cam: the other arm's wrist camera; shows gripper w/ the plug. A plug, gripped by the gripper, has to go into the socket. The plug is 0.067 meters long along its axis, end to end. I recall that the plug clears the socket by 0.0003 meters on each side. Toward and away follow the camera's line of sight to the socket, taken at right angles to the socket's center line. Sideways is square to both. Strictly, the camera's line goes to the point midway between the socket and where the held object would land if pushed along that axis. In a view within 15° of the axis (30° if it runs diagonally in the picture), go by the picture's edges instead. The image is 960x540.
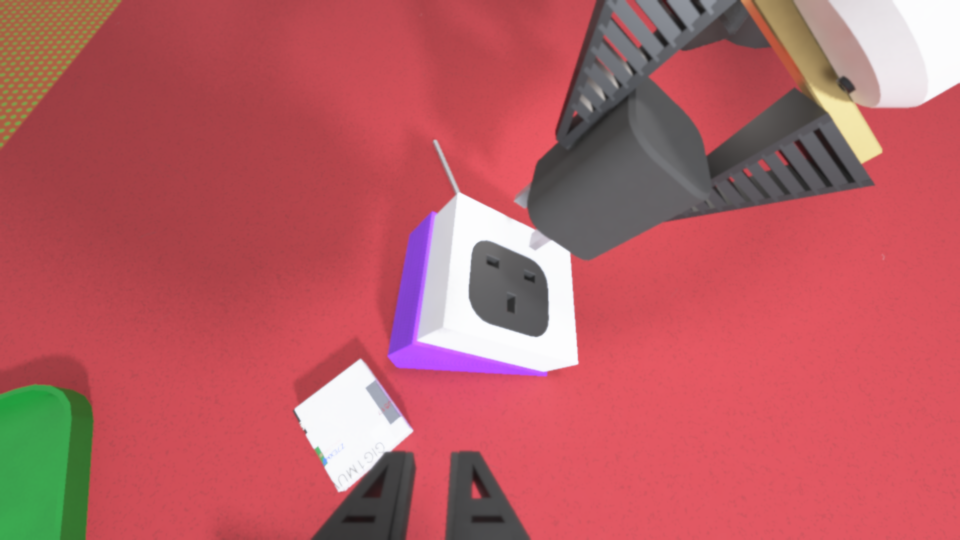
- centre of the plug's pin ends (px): (534, 230)
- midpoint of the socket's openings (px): (512, 287)
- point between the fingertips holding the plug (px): (605, 180)
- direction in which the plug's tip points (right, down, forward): [-0.53, 0.38, 0.76]
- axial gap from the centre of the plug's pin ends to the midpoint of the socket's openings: 16 mm
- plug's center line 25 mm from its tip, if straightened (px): (577, 202)
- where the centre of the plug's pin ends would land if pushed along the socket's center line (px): (512, 244)

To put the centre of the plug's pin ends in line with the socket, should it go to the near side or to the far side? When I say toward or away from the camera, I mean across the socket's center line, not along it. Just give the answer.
near side

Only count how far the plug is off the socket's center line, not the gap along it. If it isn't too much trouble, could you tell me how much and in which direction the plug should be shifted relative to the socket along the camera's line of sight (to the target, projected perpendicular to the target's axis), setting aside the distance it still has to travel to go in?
16 mm toward the camera

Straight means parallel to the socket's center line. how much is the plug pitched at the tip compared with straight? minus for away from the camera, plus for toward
-2.3°

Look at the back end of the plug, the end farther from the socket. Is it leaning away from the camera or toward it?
Toward it

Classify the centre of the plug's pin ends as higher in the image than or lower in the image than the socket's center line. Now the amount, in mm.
17 mm higher

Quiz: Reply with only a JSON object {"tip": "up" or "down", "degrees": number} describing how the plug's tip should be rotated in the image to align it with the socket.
{"tip": "up", "degrees": 1.9}

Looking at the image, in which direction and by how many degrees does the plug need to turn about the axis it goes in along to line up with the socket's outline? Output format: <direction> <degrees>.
counterclockwise 12.3
